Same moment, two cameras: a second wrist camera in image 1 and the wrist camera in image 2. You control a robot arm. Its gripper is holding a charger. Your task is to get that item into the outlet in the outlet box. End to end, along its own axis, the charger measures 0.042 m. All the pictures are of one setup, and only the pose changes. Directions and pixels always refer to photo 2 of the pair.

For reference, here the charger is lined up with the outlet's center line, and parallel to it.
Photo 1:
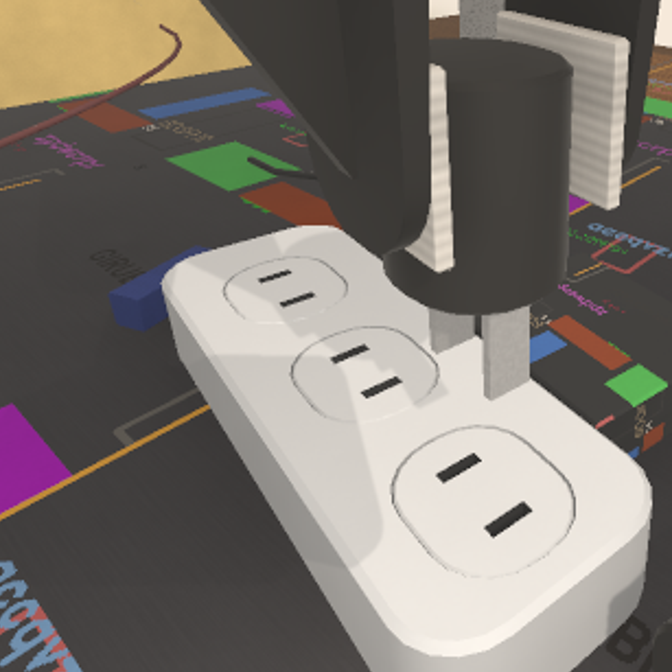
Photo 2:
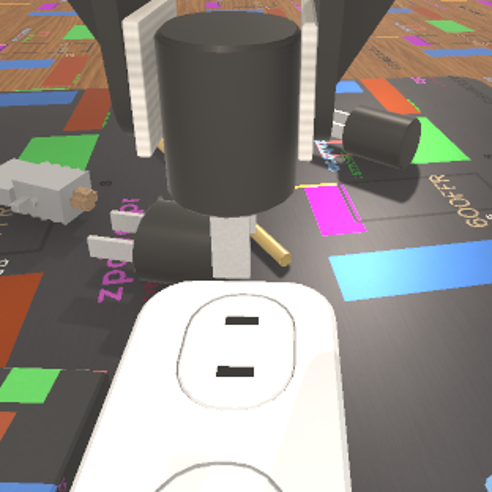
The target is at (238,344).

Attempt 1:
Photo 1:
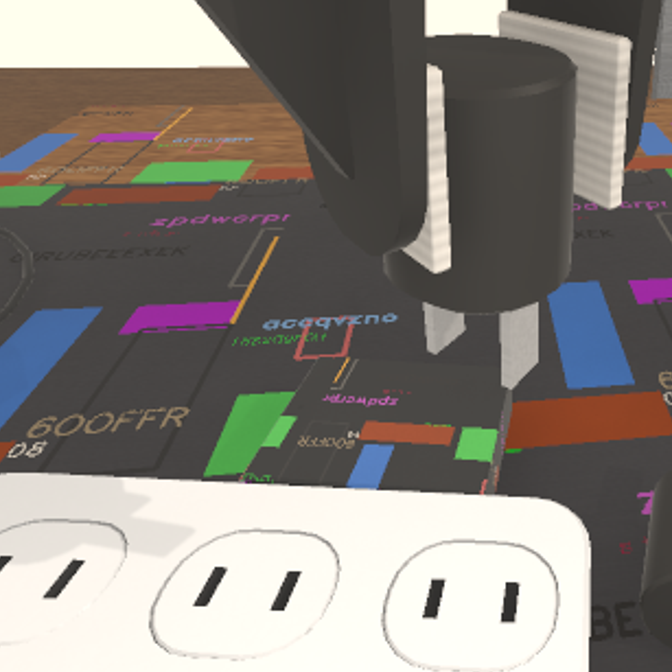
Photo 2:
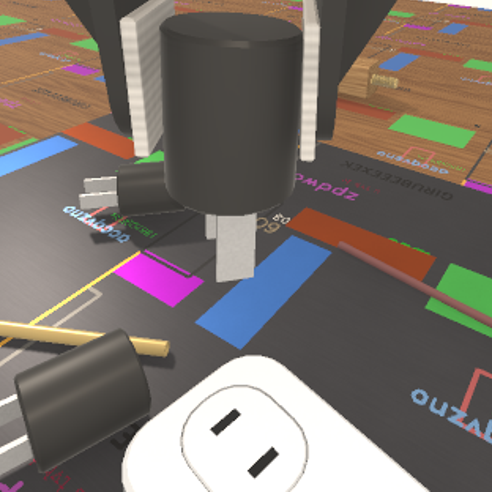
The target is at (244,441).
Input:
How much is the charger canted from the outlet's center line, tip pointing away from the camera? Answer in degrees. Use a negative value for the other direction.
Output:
-2

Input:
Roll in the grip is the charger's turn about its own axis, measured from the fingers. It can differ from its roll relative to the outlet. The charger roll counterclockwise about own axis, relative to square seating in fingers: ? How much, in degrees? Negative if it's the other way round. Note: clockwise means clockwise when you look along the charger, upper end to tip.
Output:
17

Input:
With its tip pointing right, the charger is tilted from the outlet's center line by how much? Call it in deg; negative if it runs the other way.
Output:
-3

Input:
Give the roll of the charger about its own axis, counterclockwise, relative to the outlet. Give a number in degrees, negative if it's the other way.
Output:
-29

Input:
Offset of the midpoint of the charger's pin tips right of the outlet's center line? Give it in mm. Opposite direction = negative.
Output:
-1.8

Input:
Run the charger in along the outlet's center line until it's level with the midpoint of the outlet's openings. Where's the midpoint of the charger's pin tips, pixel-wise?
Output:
(235,433)

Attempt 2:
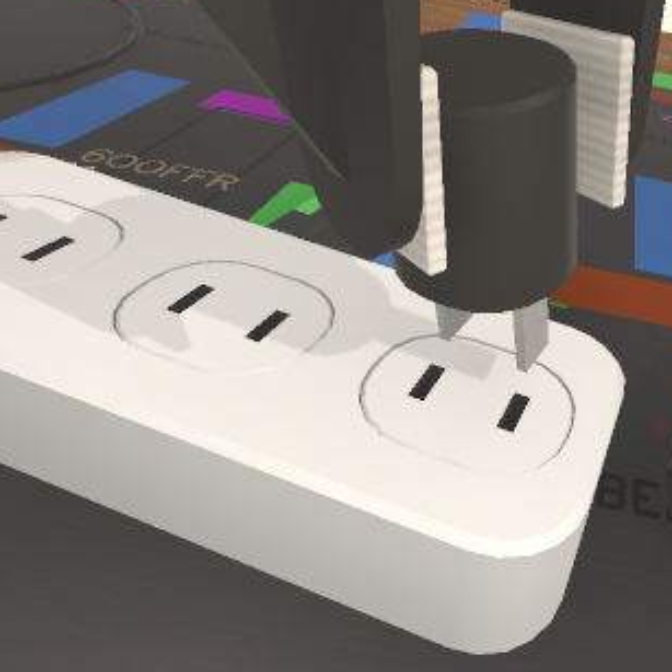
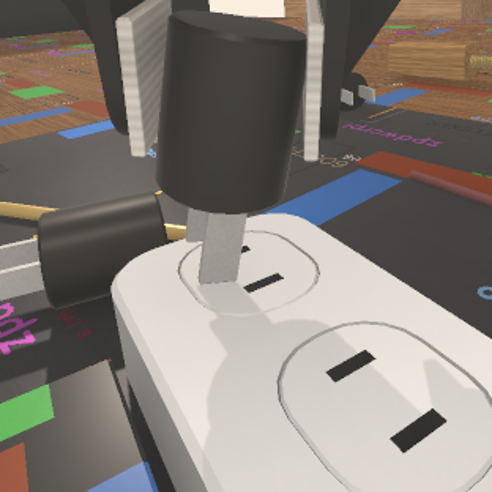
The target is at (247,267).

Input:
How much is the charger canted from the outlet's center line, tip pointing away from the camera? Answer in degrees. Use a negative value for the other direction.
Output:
4

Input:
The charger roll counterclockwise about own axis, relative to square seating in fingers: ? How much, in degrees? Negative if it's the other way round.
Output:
21

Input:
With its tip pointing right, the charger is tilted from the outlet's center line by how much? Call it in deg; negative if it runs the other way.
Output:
-13

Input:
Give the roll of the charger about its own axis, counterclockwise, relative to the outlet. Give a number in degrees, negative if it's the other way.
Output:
-11

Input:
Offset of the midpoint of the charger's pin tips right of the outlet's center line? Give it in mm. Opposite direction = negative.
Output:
-6.7

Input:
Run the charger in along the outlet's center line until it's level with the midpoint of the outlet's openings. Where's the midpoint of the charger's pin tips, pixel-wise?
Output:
(212,280)

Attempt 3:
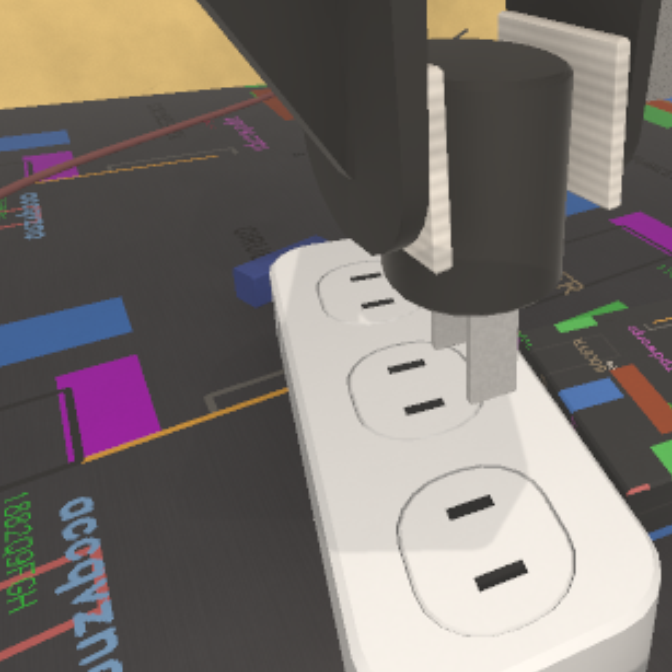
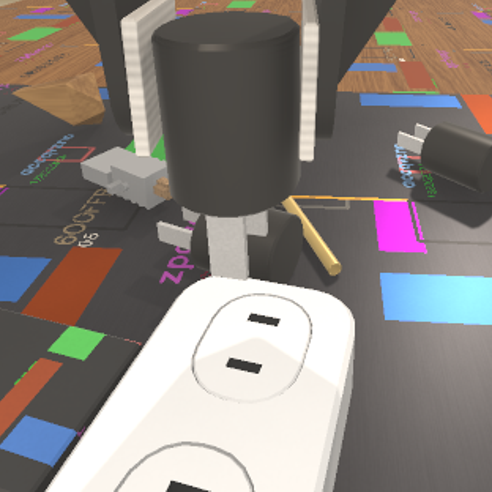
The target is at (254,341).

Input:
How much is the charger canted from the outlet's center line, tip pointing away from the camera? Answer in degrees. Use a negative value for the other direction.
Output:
0

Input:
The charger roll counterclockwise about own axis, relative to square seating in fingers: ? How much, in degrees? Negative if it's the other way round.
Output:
-12

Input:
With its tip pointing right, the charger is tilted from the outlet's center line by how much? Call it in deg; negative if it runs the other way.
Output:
0

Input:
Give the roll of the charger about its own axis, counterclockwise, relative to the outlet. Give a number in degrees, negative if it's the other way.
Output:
3

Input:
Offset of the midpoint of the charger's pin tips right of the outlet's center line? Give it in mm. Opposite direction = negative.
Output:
-1.5

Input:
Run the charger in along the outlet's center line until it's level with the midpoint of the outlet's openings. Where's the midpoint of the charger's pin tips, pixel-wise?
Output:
(248,360)

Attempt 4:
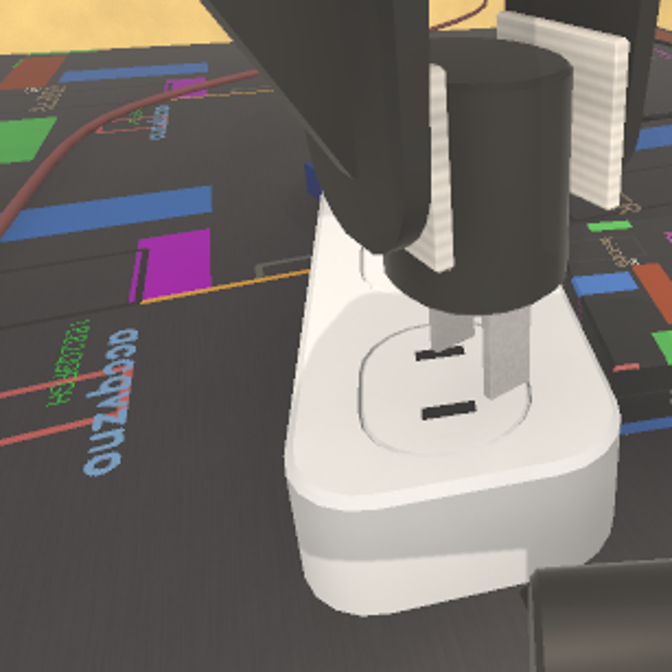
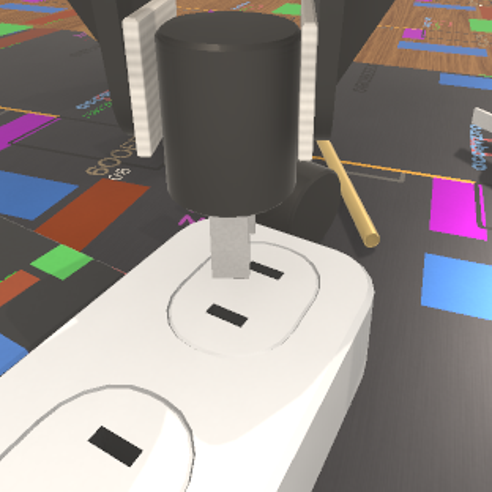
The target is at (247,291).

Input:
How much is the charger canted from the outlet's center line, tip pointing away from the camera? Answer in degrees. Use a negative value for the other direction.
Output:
0

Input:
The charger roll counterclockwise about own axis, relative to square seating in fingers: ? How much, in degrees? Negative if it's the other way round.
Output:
0

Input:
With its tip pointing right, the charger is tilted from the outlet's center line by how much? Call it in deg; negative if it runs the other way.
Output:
0

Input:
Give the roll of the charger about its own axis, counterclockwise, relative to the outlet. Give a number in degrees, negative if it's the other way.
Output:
27

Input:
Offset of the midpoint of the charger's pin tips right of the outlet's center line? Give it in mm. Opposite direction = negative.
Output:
-1.9

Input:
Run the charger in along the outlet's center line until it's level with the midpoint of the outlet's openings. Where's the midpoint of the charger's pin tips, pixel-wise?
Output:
(235,271)

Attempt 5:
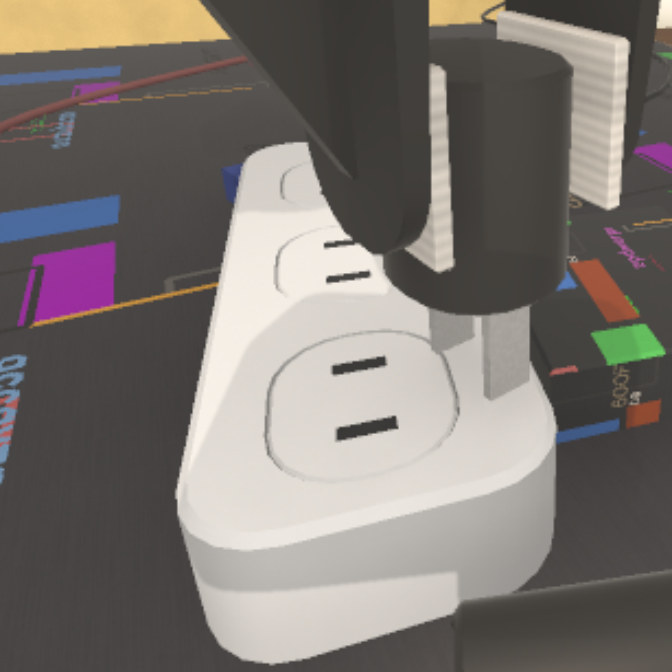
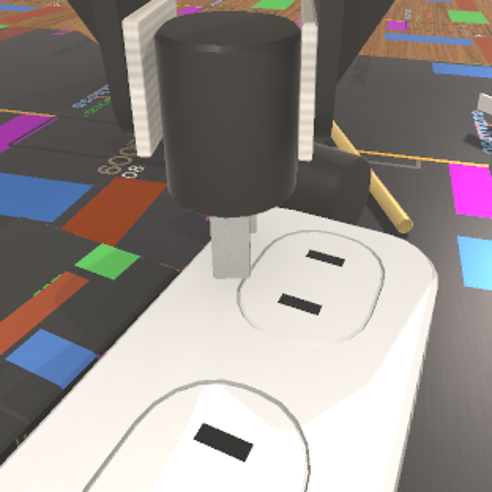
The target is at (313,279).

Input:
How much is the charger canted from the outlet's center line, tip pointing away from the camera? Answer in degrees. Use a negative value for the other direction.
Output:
0

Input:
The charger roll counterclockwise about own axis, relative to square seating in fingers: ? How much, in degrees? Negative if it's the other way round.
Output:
0

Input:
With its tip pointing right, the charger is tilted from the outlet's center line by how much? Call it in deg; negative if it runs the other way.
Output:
0

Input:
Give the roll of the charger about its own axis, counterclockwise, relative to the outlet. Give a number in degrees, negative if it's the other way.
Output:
22

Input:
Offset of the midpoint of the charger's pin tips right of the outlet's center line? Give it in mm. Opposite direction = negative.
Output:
-13.9

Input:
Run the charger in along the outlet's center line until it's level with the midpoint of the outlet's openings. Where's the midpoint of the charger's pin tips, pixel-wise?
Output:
(236,256)
